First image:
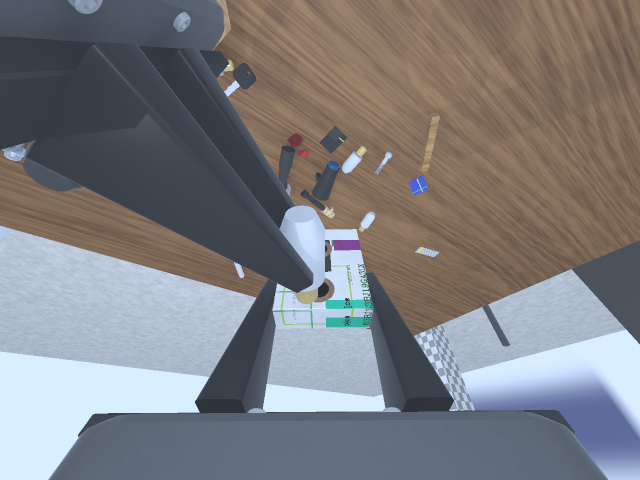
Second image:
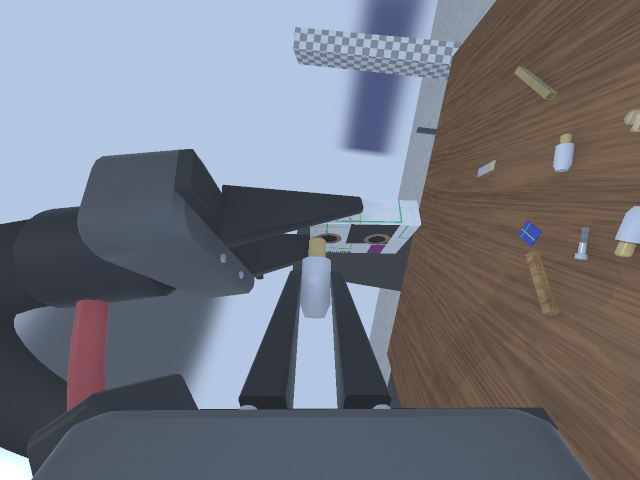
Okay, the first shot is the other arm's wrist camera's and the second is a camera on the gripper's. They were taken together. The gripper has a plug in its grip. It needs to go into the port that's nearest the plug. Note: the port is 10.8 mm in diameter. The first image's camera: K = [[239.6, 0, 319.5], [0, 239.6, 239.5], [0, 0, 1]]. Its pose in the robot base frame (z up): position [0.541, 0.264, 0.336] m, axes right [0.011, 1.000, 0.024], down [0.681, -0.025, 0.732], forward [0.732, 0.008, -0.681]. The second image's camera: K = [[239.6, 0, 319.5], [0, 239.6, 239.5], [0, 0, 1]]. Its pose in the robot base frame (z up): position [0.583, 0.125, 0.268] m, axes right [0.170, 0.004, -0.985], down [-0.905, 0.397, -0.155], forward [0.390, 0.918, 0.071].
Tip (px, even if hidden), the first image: (307, 296)
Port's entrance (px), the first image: (318, 288)
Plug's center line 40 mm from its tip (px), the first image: (301, 226)
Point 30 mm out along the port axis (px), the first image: (316, 240)
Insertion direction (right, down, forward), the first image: [0.01, 0.79, 0.62]
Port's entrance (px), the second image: (328, 238)
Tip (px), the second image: (317, 239)
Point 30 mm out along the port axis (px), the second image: (328, 286)
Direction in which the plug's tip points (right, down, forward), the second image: [0.03, -0.92, 0.40]
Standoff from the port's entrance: 2.6 mm
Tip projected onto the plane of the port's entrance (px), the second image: (317, 235)
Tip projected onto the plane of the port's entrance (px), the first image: (307, 300)

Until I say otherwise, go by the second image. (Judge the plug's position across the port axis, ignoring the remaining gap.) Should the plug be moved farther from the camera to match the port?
Yes

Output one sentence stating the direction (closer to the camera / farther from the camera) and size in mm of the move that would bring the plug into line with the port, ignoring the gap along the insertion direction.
Move it 5.1 mm farther from the camera.

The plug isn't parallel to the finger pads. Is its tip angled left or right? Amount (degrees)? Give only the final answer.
Right, 2°

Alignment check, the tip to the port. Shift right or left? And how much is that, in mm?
Right, 6.8 mm

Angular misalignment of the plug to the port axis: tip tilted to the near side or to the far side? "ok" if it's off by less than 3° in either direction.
ok
